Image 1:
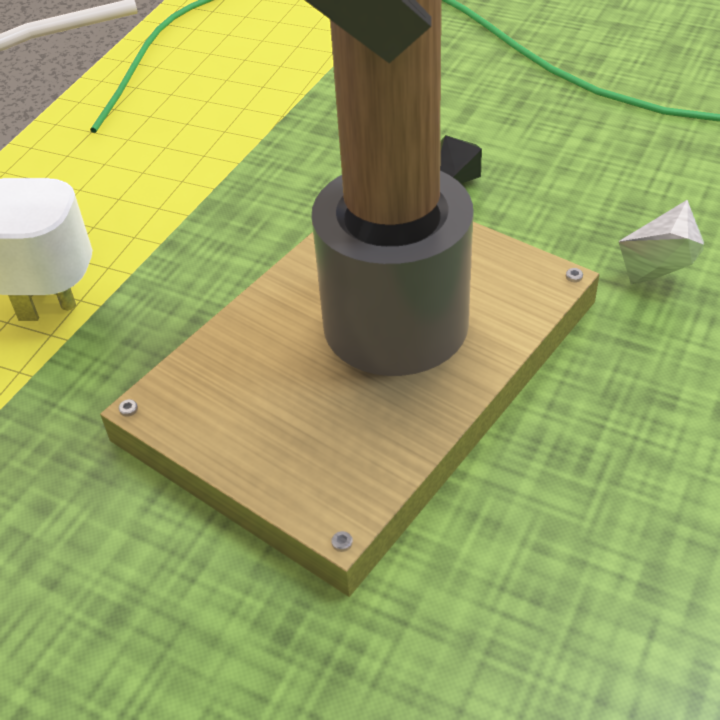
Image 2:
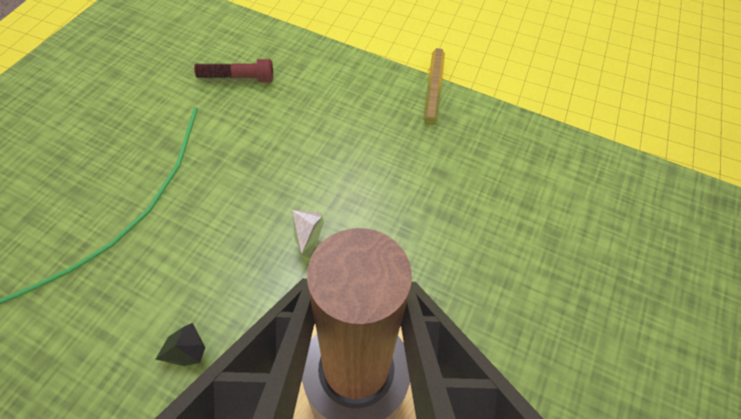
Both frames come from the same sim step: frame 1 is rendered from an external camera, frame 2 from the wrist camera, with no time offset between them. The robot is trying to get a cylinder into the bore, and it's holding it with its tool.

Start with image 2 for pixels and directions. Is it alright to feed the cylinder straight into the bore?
Yes. It's lined up and straight, so slide it straight in.
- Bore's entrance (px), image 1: (392, 210)
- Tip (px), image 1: (391, 193)
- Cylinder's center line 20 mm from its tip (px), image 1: (389, 126)
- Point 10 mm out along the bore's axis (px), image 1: (391, 178)
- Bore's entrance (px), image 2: (356, 368)
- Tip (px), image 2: (356, 364)
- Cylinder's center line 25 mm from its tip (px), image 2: (357, 344)
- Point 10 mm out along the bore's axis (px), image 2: (356, 361)
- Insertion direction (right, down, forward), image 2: [-0.03, 0.53, 0.85]
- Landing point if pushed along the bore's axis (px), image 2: (356, 368)
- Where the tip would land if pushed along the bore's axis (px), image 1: (392, 209)
